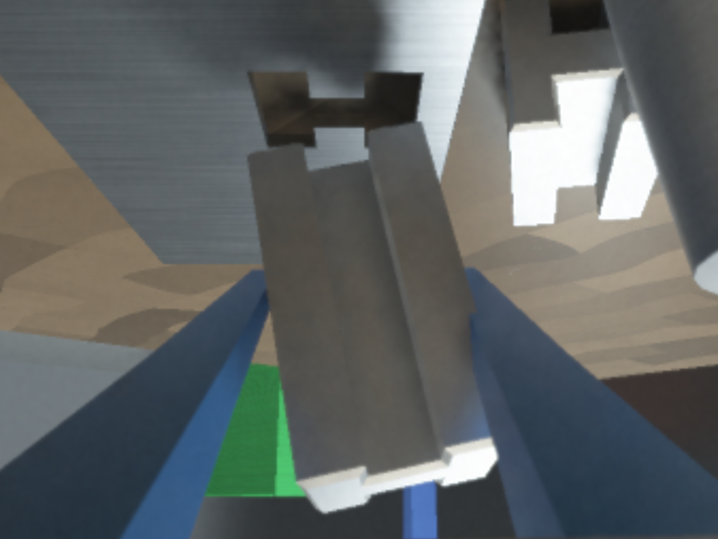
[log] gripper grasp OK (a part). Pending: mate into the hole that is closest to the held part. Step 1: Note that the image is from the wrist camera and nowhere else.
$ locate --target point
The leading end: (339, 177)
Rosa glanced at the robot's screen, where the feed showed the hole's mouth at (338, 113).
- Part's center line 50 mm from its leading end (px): (393, 425)
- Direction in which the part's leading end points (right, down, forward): [-0.21, -0.86, 0.47]
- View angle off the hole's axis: 62 degrees
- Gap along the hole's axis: 15.0 mm
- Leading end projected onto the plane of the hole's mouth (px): (340, 111)
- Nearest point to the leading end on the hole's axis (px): (337, 179)
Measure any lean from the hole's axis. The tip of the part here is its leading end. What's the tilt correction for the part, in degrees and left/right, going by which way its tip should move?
11° right
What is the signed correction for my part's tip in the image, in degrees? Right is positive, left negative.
11°
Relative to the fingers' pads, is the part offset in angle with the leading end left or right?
Left
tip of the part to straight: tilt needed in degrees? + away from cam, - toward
-8°
